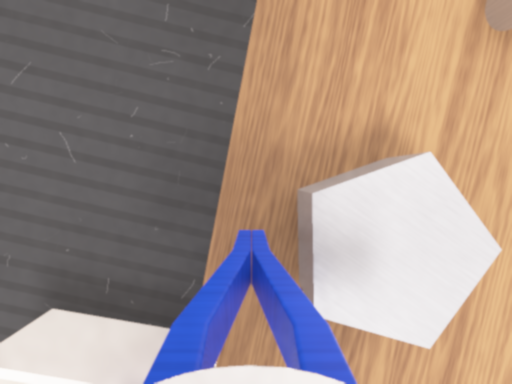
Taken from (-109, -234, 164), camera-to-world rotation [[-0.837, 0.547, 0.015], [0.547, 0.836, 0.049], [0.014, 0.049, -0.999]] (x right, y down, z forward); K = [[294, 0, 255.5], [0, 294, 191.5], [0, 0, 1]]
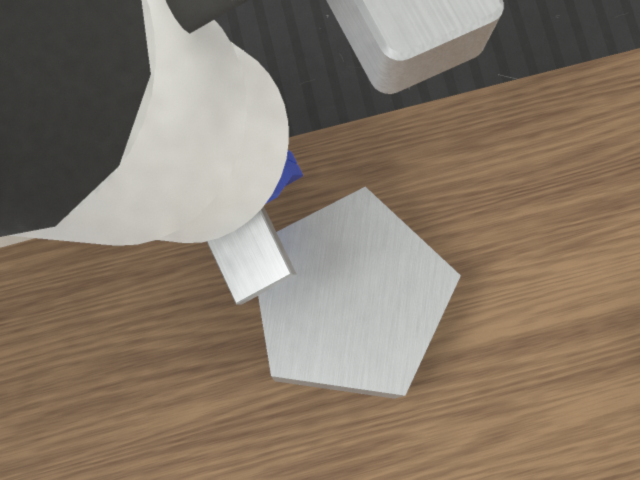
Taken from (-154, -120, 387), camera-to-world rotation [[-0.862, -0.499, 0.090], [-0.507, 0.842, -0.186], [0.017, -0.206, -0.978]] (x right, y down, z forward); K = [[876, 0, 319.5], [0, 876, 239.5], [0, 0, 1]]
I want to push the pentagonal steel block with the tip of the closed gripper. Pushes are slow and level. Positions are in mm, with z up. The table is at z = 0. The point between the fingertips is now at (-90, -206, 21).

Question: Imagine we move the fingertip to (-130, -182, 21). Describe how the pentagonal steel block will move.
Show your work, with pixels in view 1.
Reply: The push goes from (251, 246) to (344, 243).
In view 1, it goes mostly right.
The center of mass is at (377, 242).
The push's line passes through the center of mass.
Pushing right, through the center of mass, slides it with almost no turn.
Answer: It slides along with almost no turn.

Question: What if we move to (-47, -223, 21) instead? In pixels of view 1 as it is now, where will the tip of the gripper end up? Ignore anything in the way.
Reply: (158, 265)
